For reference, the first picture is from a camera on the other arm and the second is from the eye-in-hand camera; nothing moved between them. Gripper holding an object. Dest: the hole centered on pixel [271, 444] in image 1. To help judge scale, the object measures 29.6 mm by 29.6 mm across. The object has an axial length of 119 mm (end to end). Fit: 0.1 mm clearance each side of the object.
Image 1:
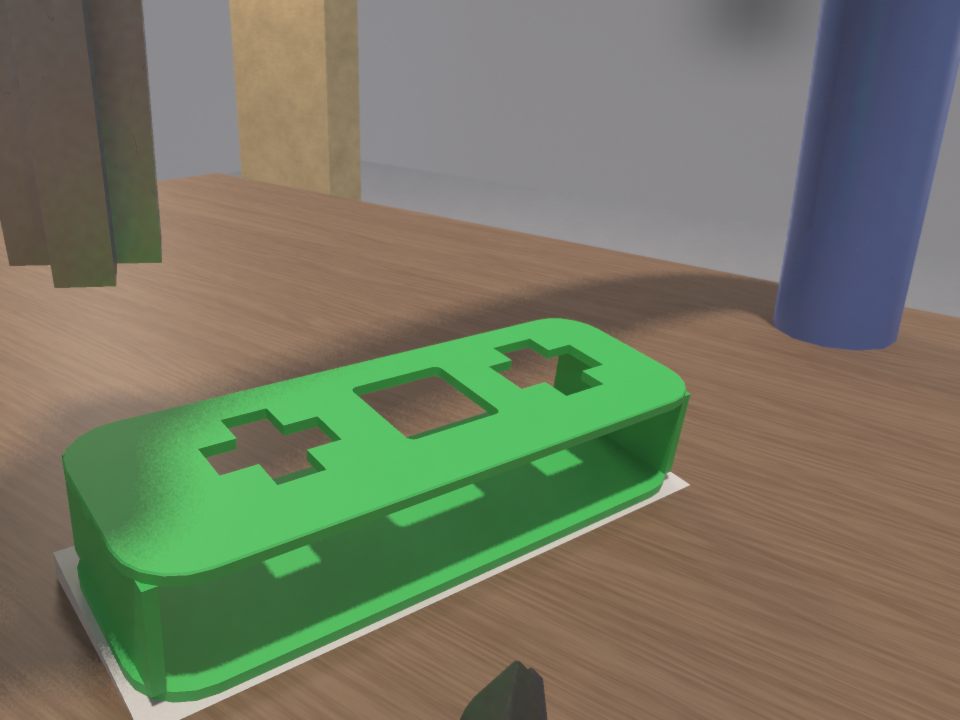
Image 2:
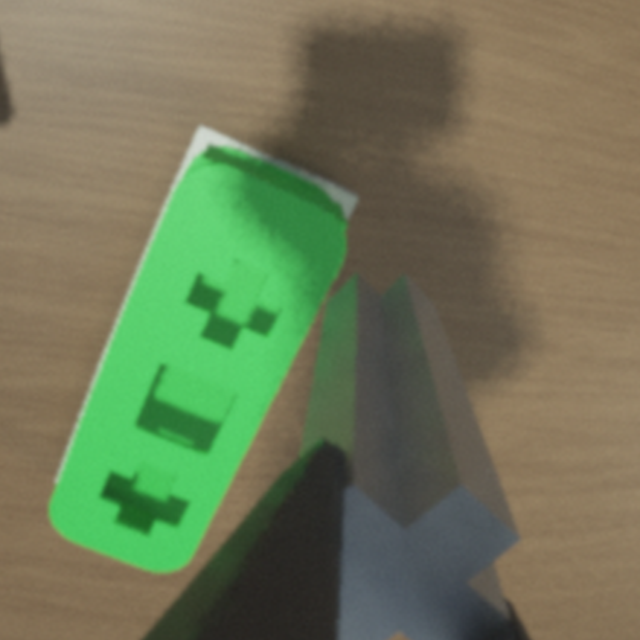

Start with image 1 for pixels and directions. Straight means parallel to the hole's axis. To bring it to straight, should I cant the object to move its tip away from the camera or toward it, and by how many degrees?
Tip toward the camera, 9.5°

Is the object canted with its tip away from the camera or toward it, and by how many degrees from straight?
Tip away from the camera, 9.5°

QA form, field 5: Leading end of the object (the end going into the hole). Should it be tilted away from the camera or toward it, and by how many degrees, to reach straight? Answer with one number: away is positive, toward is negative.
-9.5°

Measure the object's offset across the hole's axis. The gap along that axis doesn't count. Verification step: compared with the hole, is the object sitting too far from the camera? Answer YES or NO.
YES

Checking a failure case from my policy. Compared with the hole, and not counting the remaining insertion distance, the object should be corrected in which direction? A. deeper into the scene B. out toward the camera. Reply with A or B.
B

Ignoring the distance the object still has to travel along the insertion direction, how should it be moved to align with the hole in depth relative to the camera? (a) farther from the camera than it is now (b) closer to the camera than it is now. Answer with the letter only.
b

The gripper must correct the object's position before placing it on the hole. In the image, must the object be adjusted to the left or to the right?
To the right

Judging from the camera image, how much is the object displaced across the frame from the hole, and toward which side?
36.0 mm toward the left

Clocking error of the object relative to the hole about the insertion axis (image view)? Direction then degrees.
CW 19.7 deg

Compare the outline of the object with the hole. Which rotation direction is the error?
Clockwise
